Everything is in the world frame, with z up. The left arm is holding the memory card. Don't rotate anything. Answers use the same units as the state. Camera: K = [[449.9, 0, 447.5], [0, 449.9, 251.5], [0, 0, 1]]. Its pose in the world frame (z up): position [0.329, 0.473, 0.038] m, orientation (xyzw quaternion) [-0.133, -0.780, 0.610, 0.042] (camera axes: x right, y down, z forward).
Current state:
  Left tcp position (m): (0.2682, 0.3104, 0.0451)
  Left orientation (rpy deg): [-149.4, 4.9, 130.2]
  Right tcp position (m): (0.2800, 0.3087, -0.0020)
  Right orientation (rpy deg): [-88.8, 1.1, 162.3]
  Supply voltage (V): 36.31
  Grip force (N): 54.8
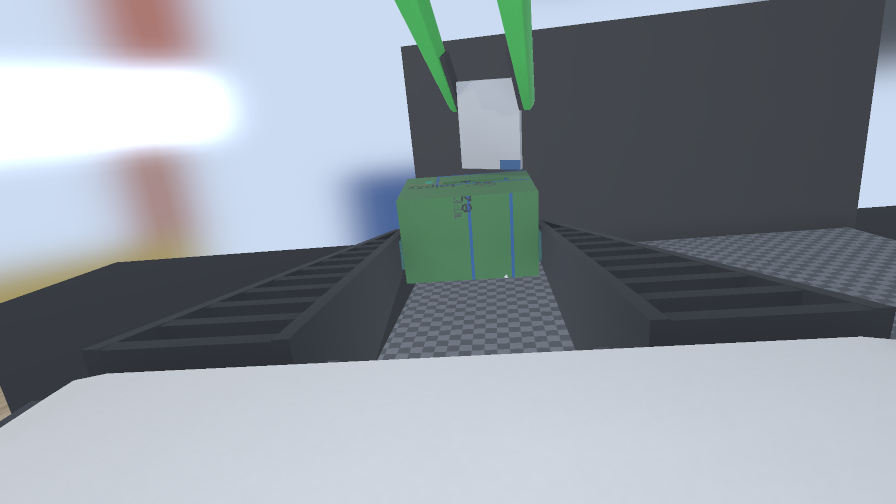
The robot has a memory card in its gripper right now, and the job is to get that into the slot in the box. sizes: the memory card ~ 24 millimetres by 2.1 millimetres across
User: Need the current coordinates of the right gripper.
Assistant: (0.2800, 0.3087, -0.0020)
